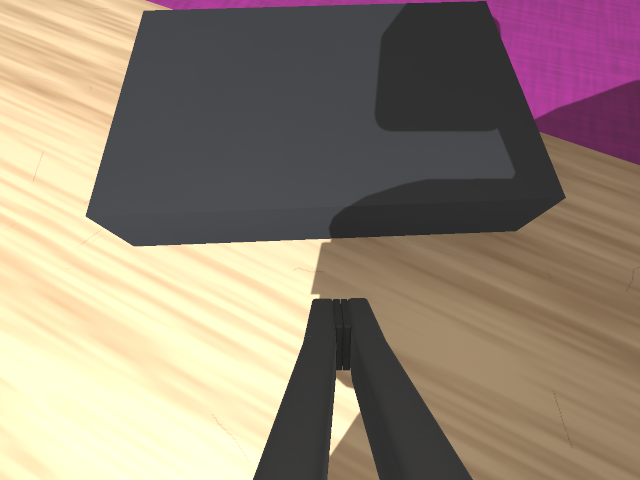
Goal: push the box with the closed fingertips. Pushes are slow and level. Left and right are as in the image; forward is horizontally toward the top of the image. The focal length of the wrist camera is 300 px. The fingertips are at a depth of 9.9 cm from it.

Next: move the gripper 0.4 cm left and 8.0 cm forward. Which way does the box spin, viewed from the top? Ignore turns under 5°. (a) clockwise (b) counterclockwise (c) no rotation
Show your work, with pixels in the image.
The push goes from (339, 319) to (325, 129).
In the image, it goes mostly up.
The center of mass is at (321, 115).
The push's line passes through the center of mass.
Pushing up, through the center of mass, slides it with almost no turn.
Answer: c

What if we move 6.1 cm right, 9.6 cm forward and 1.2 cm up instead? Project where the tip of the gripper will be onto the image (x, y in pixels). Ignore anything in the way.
(482, 78)
